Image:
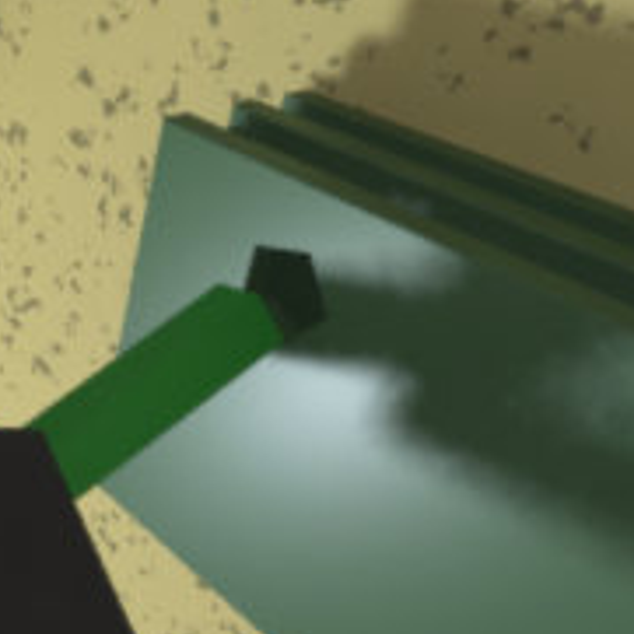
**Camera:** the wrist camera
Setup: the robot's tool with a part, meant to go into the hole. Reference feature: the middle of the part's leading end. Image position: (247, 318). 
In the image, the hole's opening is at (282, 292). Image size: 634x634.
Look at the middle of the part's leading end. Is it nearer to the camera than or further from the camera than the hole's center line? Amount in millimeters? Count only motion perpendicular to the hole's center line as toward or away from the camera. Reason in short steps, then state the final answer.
Tip at (247, 318), hole at (282, 292)
Gap along the axis ≈ 2.9 mm
Pushed straight in, it lands at (260, 314)
Its miss has a component of 28.1 px further from the camera
Scale that way ≈ 4.94 px/mm
Offset = 28.1 / 4.94 = 5.7 mm
So: further, 5.7 mm

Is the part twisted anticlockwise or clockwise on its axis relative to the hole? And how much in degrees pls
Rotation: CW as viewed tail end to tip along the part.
clockwise, 1°

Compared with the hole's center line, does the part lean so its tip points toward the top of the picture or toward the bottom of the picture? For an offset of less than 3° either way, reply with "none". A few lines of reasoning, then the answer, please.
Tip at (247, 318)
30 mm back along its center line: (105, 425)
If it were straight, that would be at (105, 367)
The difference has a component of 56.7 px toward the bottom of the picture
At about 6.71 px/mm, that's 56.7 / 6.71 = 8.5 mm
Its tail end leans asin(8.5 / 30) = 16° that way, so its tip points toward the top of the picture
So: up

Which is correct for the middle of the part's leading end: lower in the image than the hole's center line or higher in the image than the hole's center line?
lower

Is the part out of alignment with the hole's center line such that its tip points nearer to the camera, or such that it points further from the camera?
nearer
